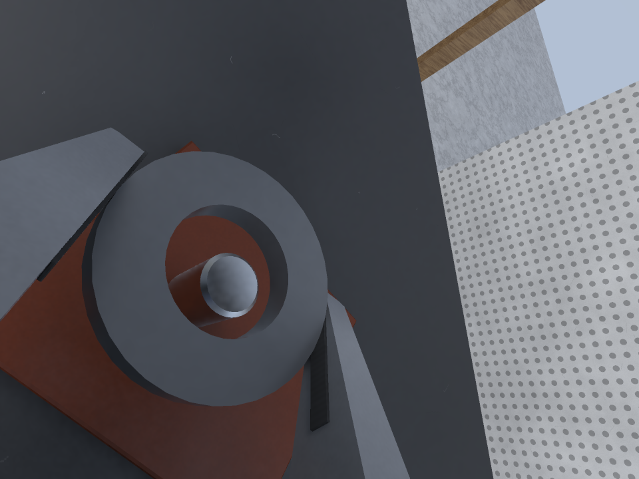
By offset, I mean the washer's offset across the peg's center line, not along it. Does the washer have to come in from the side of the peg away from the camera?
No

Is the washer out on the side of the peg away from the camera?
No
